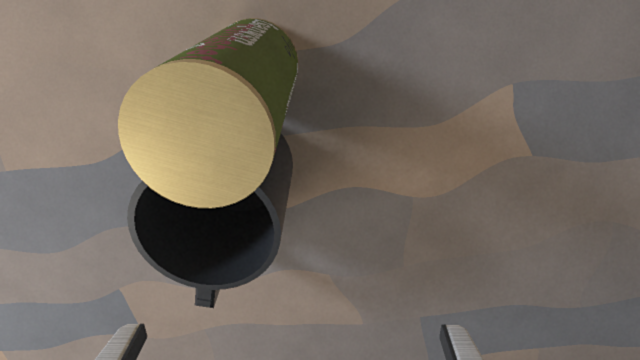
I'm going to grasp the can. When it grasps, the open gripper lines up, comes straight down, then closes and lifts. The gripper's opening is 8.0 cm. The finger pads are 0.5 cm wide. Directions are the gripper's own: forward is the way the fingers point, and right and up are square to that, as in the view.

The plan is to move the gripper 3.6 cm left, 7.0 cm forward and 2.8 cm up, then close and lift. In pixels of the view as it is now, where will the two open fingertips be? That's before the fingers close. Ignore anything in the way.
(109, 139) and (311, 138)

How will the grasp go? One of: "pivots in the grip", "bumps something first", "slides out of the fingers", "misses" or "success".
success
